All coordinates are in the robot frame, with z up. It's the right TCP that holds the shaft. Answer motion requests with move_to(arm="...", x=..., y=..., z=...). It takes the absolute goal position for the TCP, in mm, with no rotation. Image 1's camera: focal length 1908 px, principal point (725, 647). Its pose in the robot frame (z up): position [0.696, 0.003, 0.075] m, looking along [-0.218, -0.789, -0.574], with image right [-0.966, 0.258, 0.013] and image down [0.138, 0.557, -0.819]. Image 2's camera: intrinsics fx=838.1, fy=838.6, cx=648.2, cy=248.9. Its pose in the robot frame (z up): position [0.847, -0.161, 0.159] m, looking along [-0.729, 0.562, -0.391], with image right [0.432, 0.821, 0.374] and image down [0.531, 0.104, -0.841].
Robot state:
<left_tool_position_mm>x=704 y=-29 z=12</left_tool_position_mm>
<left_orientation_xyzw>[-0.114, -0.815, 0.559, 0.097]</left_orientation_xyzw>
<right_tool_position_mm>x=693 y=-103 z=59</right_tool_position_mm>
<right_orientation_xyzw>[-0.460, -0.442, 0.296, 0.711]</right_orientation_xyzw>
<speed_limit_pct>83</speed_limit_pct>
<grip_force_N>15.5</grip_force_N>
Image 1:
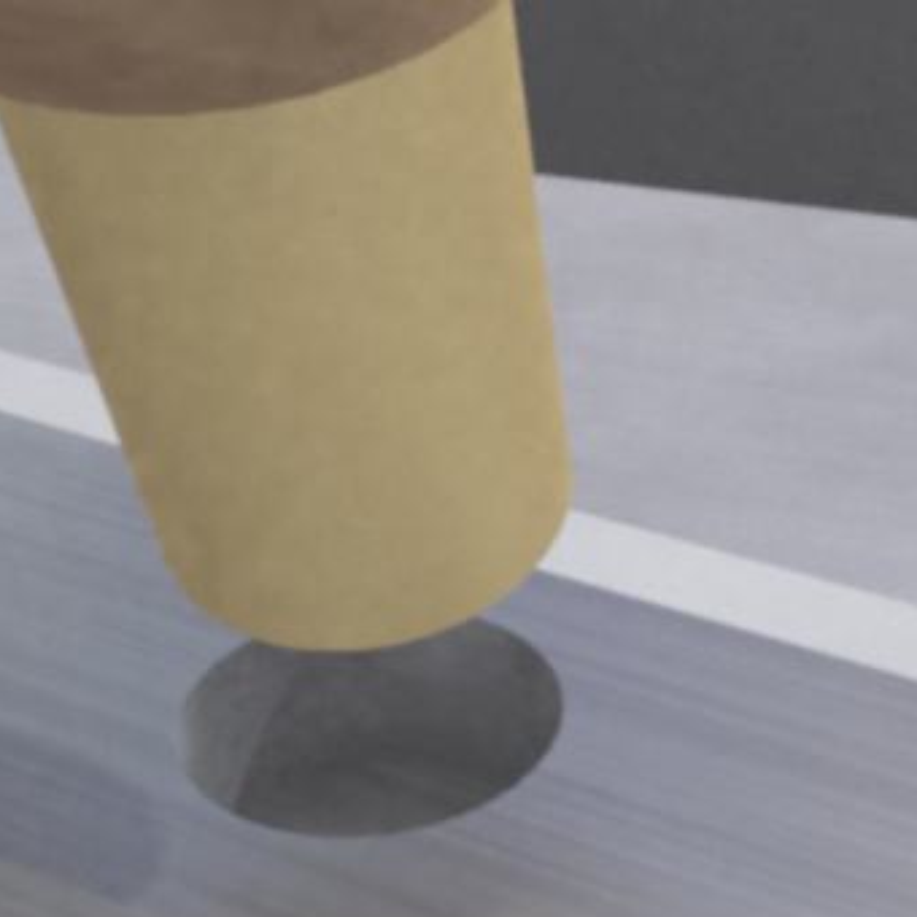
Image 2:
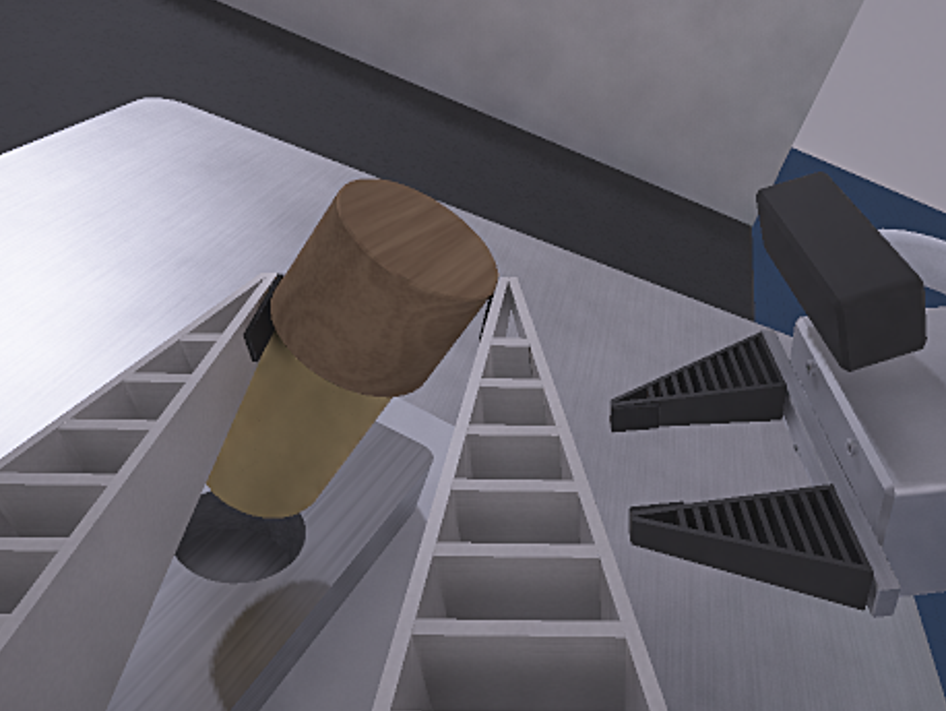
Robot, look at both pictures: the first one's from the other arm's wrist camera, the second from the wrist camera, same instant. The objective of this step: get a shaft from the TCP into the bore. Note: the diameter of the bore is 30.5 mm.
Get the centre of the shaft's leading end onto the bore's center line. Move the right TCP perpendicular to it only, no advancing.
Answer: move_to(arm="right", x=694, y=-105, z=59)
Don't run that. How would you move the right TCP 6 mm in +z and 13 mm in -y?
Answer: move_to(arm="right", x=693, y=-116, z=65)
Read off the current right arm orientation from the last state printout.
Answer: [-0.460, -0.442, 0.296, 0.711]
